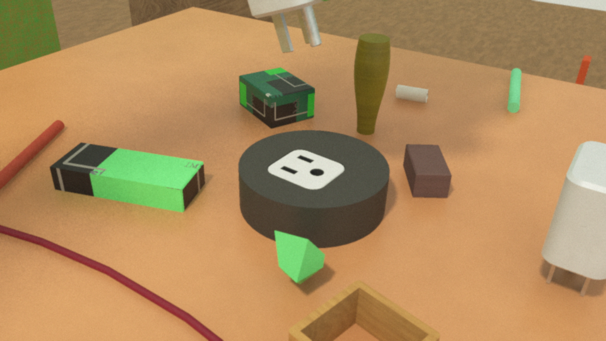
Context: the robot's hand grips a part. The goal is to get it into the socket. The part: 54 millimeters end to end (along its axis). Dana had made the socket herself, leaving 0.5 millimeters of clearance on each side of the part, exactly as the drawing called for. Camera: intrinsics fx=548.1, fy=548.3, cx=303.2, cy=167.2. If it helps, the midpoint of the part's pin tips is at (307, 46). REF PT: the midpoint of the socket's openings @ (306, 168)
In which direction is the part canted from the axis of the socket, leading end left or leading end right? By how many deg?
18° right
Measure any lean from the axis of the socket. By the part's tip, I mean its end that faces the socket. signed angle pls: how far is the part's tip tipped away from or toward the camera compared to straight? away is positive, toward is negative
-11°
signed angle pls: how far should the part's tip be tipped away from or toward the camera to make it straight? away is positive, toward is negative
+11°
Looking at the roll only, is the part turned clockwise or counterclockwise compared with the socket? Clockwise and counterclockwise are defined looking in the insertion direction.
clockwise
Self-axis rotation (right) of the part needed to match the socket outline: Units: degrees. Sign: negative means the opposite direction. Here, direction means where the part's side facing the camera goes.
14
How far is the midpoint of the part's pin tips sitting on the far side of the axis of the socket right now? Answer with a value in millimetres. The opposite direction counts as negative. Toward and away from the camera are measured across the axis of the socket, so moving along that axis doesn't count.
0.2
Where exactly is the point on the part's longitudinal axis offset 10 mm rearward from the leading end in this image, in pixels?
(300, 22)
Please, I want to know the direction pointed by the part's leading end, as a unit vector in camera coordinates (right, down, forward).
[0.27, 0.91, 0.32]
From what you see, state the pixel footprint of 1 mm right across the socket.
2.2
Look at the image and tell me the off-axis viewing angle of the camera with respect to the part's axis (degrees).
83
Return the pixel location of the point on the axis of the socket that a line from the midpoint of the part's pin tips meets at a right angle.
(310, 46)
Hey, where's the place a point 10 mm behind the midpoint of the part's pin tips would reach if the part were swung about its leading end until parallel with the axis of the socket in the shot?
(308, 22)
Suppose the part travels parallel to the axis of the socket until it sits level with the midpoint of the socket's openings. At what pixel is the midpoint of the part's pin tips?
(303, 167)
